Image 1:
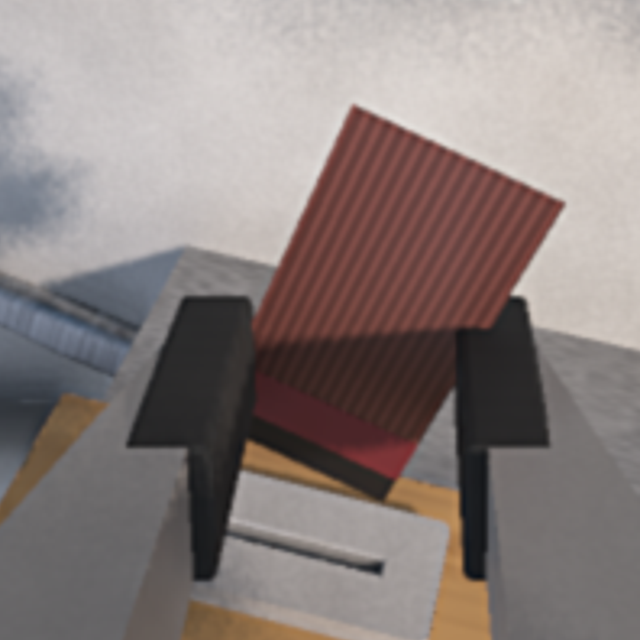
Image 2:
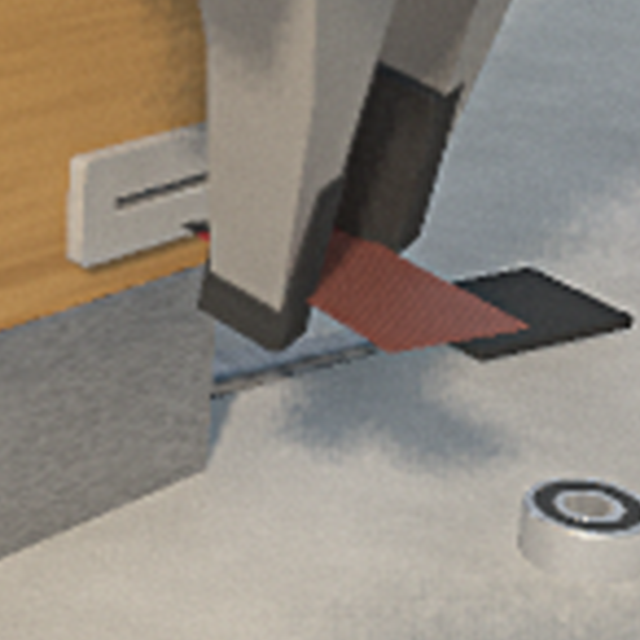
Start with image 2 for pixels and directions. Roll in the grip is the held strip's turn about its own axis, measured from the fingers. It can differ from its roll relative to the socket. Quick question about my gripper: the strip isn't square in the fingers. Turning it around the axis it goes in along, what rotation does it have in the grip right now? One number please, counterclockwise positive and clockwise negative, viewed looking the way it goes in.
-13°
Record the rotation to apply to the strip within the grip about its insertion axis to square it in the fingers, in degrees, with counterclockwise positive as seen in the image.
+13°
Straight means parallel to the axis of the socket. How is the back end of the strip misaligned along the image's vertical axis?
Tilted down
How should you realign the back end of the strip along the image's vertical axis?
Tilt it up
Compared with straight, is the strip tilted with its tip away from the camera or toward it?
It's tilted with its tip away from the camera.
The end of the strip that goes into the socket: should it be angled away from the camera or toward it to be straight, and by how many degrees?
Toward the camera, 13°
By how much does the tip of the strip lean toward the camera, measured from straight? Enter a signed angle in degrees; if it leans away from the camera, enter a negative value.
-13°
